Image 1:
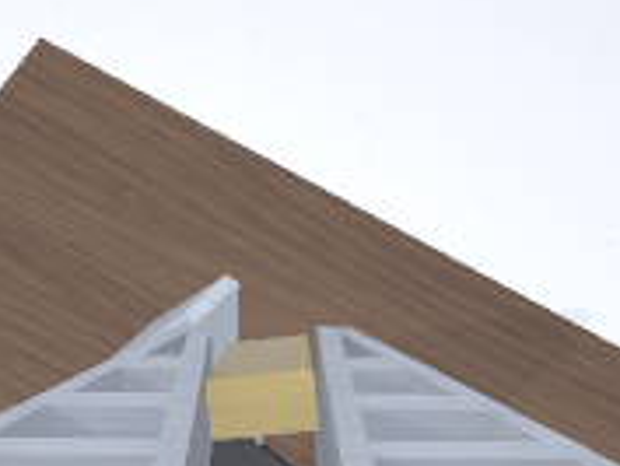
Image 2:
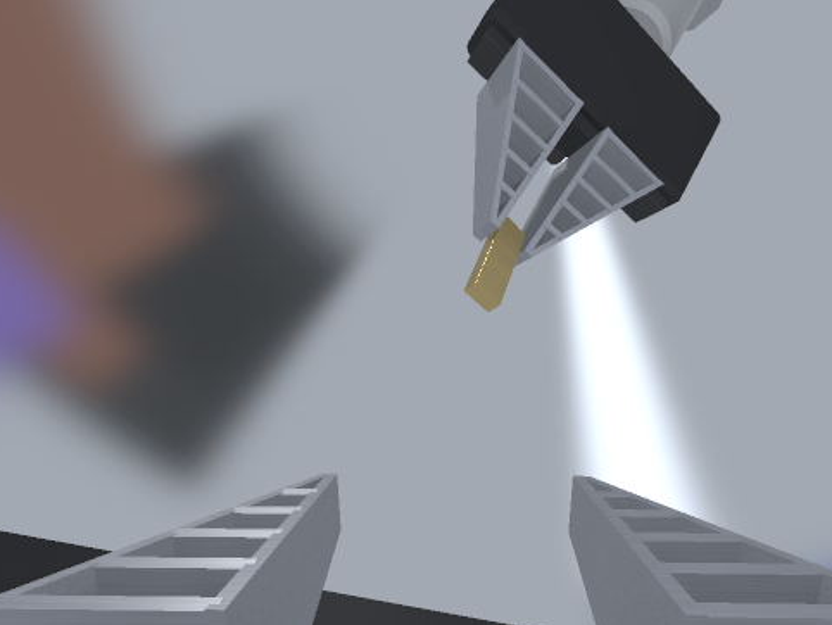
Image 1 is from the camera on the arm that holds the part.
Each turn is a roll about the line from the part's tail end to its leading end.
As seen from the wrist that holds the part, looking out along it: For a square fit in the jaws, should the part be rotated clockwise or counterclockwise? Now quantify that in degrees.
6° clockwise

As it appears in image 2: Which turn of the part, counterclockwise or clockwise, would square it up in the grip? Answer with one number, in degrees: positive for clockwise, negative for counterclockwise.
-6

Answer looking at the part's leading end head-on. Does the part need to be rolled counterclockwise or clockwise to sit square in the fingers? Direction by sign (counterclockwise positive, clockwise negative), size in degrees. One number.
6
